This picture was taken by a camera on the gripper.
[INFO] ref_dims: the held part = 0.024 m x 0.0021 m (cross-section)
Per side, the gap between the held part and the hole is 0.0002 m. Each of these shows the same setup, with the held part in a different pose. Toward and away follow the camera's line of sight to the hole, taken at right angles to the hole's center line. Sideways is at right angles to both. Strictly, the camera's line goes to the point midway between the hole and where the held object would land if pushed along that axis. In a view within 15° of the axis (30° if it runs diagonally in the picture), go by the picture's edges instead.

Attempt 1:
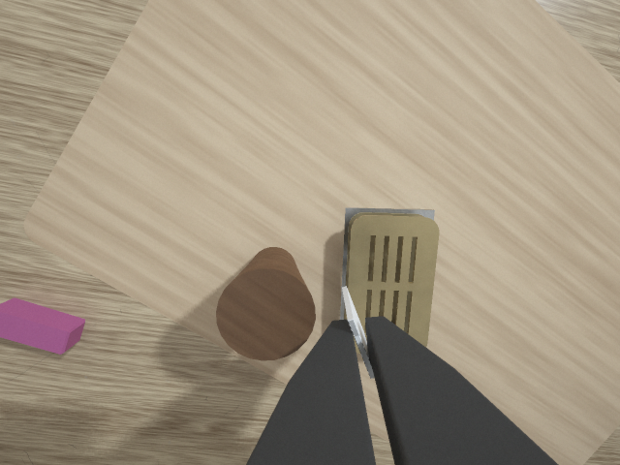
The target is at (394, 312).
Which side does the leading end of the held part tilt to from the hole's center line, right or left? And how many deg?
0.0°

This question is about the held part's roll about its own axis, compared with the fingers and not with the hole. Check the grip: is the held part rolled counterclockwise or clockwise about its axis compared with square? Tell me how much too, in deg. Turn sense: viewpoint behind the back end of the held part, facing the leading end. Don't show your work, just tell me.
14.5° counterclockwise

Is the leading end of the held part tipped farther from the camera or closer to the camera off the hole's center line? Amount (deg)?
0.0°

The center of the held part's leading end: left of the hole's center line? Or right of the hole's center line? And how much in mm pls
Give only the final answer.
18.4 mm left

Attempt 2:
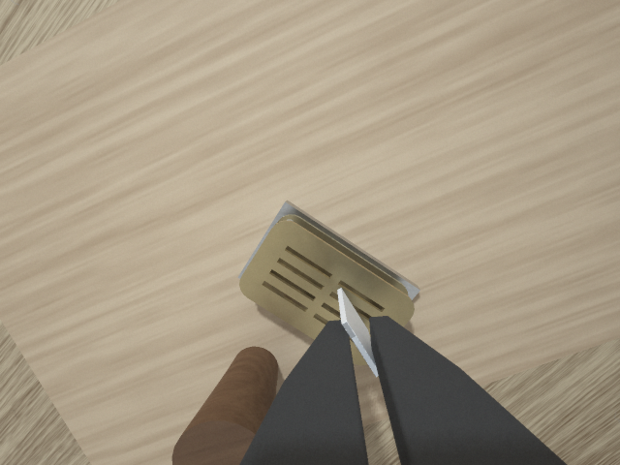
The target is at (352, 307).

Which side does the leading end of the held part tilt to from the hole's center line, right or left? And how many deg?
3.6° left

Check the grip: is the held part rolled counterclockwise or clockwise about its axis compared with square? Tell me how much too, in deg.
25.3° counterclockwise

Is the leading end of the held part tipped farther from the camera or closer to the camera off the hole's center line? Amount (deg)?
4.5° farther

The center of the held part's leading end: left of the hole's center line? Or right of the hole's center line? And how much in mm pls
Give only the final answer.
0.0 mm

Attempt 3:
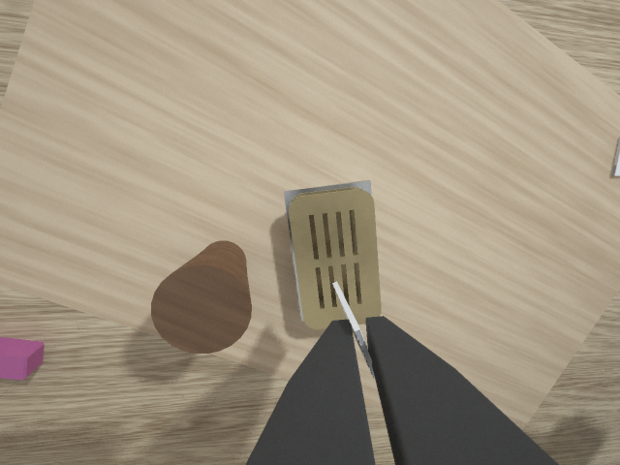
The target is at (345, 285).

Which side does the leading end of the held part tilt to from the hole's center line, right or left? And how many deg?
5.5° left

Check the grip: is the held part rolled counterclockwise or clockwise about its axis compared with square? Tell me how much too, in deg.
13.4° counterclockwise

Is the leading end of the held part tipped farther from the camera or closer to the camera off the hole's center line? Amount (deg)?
9.0° closer

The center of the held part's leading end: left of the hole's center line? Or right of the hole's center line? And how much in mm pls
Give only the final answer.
3.7 mm left

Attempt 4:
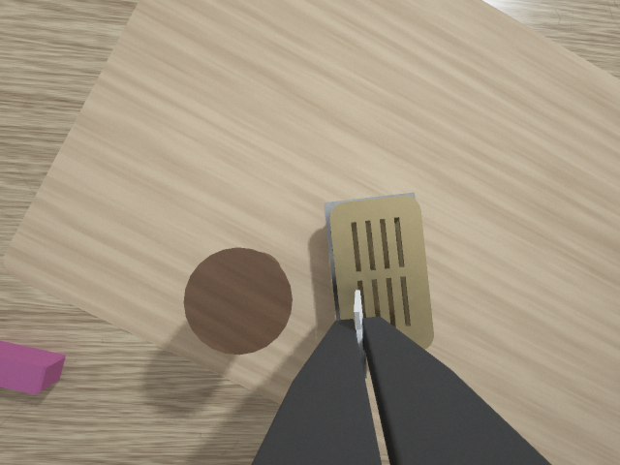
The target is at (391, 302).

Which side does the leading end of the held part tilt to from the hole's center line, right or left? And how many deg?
6.0° right

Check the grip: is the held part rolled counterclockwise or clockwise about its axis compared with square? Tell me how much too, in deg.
0.0°

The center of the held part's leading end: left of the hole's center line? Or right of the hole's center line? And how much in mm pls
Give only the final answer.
15.6 mm left

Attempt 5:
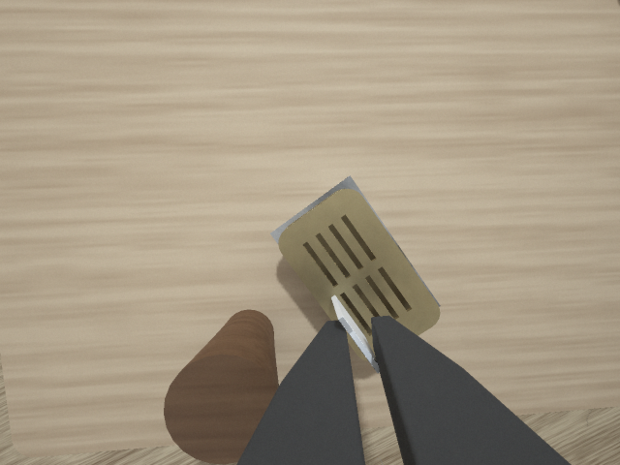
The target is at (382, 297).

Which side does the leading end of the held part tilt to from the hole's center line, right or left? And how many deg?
4.7° left

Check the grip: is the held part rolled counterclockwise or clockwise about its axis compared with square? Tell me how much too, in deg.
29.5° counterclockwise

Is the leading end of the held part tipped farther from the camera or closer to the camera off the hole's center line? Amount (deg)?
6.1° farther

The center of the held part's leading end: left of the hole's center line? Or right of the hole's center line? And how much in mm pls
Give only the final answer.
17.6 mm left

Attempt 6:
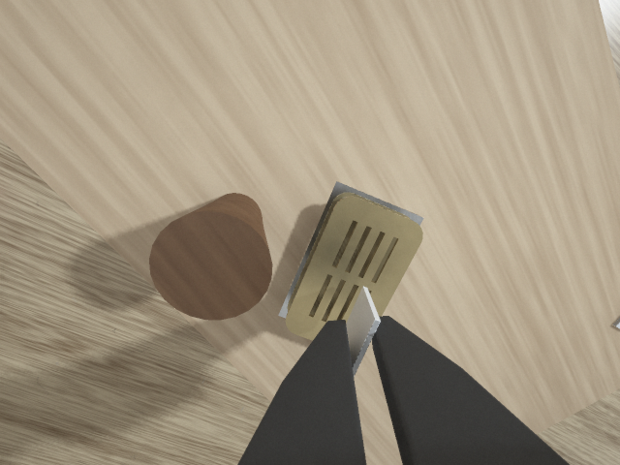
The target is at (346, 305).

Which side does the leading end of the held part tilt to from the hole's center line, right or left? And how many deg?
1.1° right

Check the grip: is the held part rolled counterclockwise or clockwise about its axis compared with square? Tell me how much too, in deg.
28.2° clockwise

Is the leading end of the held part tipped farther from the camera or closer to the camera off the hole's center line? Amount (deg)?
5.9° farther

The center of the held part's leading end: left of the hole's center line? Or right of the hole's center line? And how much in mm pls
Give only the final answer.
3.4 mm right
